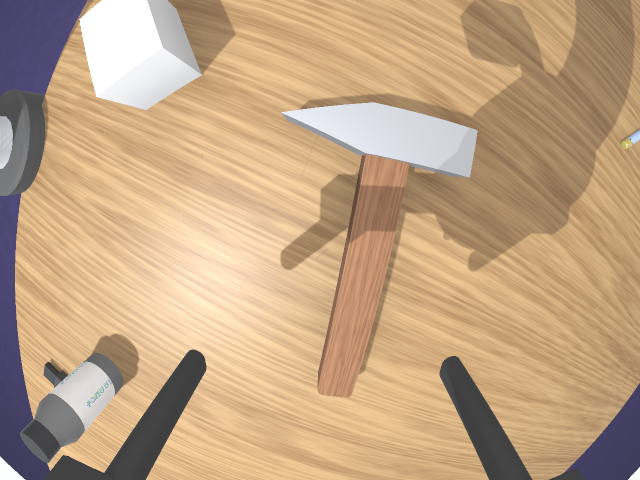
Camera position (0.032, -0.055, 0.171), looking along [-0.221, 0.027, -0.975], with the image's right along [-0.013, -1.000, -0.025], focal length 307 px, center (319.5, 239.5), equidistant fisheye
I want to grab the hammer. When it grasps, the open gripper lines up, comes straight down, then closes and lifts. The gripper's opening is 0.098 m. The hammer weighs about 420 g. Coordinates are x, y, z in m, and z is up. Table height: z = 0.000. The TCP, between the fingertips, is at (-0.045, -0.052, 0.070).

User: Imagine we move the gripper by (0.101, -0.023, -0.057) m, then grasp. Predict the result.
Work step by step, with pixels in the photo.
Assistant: Open fingertips: (271, 124) and (455, 132)
Their height above the table: 0.012 m
Way in: a finger hits the hammer at (471, 140).
Answer: A finger hits the hammer on the way in.
